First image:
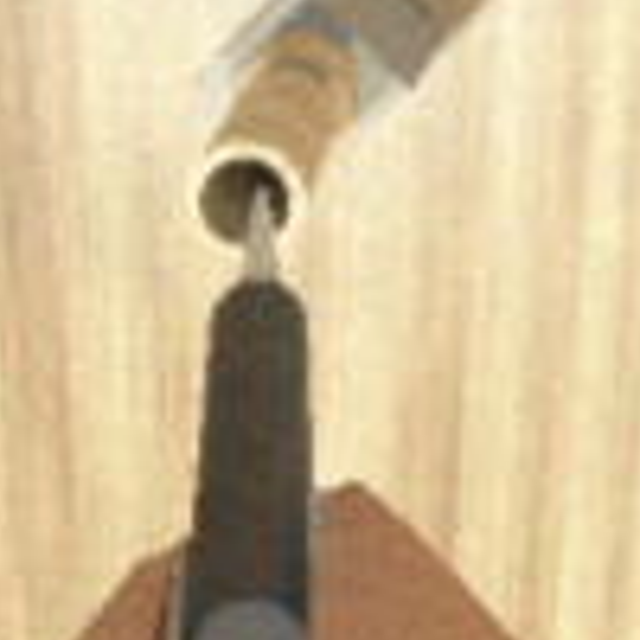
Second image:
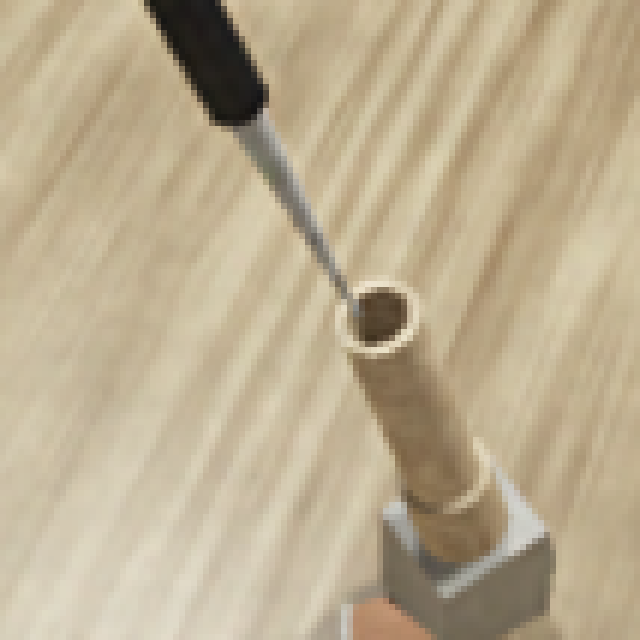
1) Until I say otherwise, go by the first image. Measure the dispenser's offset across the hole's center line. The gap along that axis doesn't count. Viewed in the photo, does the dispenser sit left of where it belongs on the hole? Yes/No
No
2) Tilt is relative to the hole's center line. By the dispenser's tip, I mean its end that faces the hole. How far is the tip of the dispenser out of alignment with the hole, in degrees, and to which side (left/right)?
5.4 degrees, left
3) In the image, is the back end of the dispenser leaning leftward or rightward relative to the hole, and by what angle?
Rightward, 5.4°
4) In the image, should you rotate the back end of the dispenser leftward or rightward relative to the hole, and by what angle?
Leftward, 5.4°
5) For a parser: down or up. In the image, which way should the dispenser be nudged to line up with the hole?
down
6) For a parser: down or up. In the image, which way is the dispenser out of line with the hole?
up
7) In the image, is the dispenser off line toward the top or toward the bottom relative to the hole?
Toward the top
